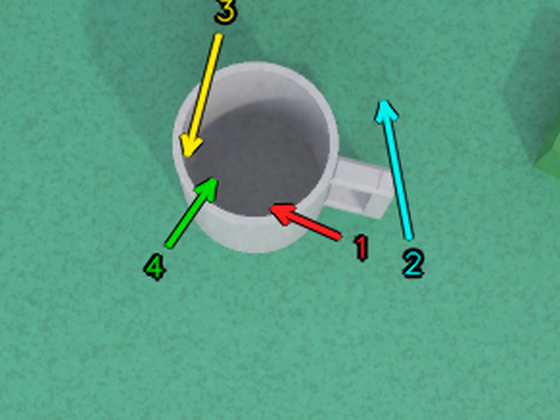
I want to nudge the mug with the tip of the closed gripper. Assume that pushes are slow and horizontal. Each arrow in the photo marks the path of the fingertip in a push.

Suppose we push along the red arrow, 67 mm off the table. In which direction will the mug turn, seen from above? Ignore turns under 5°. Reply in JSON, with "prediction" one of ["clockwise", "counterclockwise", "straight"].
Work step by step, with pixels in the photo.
The push goes from (337, 236) to (274, 208).
In the photo, it goes mostly left.
The center of mass is at (269, 169). Projected to the push's height, it's at (269, 161).
The push's line passes below the center of mass.
Pushing left, below the center of mass, turns it clockwise.
Answer: {"prediction": "clockwise"}
